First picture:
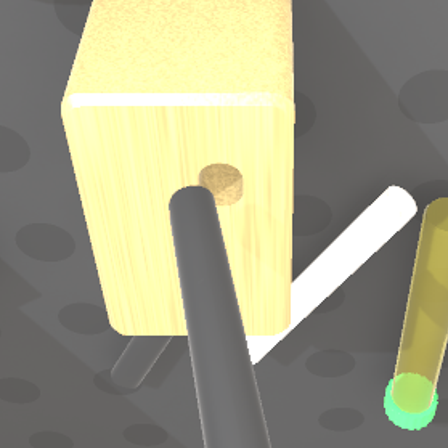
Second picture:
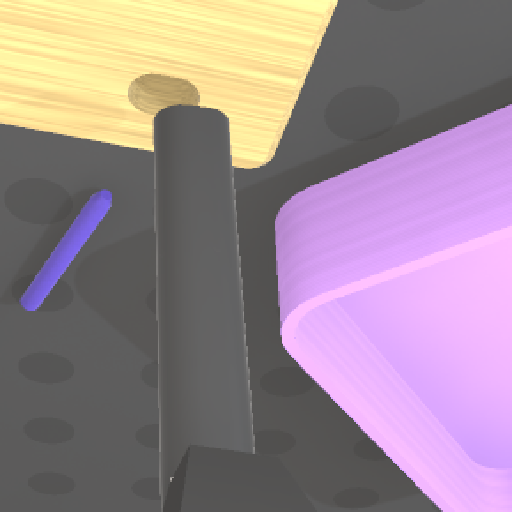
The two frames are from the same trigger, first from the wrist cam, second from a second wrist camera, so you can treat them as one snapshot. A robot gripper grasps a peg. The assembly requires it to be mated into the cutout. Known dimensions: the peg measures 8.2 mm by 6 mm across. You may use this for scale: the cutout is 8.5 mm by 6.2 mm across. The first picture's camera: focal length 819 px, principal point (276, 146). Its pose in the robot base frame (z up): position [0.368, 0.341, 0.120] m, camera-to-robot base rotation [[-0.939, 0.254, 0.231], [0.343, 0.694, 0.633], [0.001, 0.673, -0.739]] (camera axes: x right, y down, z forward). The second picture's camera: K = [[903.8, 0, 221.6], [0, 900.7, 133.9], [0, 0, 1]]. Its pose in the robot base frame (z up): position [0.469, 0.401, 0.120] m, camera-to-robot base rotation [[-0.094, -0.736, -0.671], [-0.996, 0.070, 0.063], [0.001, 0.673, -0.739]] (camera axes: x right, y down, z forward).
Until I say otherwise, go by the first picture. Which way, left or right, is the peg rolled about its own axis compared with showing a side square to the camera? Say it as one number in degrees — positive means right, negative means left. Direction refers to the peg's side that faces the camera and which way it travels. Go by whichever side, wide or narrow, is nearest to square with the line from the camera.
5.7
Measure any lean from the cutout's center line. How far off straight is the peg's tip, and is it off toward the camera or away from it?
8.0°, away from the camera
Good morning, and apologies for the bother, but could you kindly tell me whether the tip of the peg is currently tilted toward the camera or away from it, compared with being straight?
Away
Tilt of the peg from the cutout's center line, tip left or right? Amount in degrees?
10.8° left
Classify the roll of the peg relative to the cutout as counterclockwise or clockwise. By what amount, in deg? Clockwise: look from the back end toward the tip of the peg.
1.6° clockwise
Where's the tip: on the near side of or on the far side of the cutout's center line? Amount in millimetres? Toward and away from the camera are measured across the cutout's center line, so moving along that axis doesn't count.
2.3 mm to the near side
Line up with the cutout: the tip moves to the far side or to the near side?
far side
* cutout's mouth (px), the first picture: (220, 185)
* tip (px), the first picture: (192, 210)
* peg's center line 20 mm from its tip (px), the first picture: (214, 325)
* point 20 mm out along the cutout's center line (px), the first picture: (212, 302)
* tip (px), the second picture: (191, 122)
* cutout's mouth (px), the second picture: (163, 96)
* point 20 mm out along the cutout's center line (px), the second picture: (154, 225)
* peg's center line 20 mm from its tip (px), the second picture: (199, 292)
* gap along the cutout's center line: 7.3 mm
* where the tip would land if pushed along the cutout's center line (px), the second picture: (192, 80)
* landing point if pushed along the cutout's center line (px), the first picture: (196, 171)
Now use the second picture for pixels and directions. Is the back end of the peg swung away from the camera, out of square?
Yes
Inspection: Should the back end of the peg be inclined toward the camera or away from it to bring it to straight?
The back end should be inclined 12.7° toward the camera.
